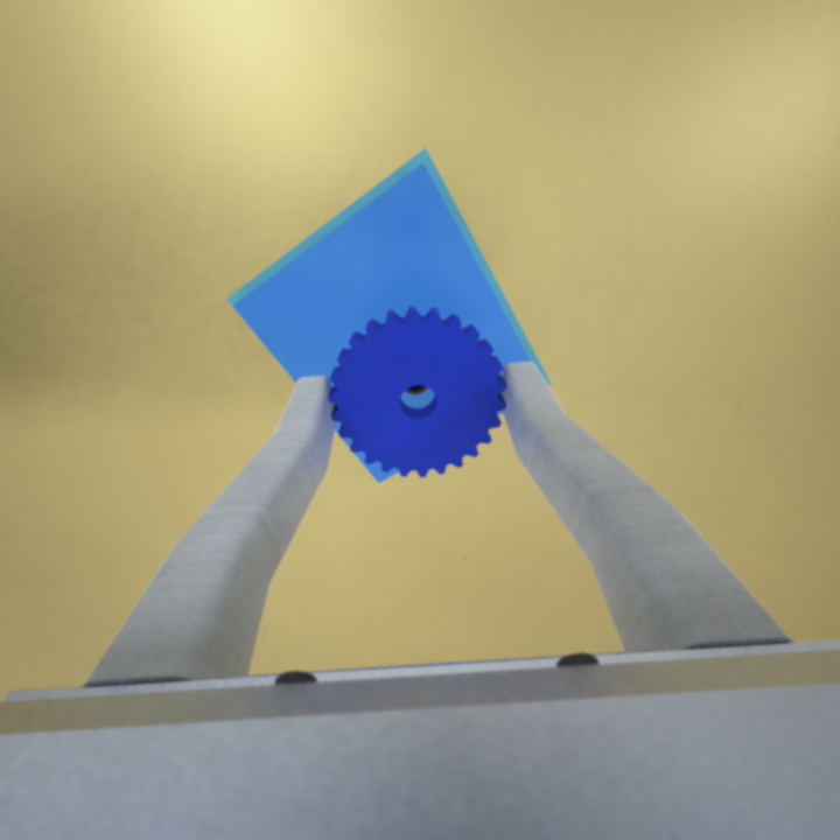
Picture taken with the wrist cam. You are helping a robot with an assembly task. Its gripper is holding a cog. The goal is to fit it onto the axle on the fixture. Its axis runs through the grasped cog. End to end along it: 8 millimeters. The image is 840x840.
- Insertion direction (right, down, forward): [-0.03, -0.43, 0.90]
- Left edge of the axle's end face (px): (404, 382)
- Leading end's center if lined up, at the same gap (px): (415, 392)
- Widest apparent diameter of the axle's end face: 21 px
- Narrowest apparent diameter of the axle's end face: 20 px
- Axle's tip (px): (415, 382)
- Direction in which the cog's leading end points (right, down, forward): [-0.03, -0.43, 0.90]
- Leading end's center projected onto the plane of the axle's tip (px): (416, 381)
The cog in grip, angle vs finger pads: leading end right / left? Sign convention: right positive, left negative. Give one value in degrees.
-1
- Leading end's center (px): (417, 392)
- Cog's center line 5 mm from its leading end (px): (417, 398)
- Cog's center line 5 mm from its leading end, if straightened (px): (417, 398)
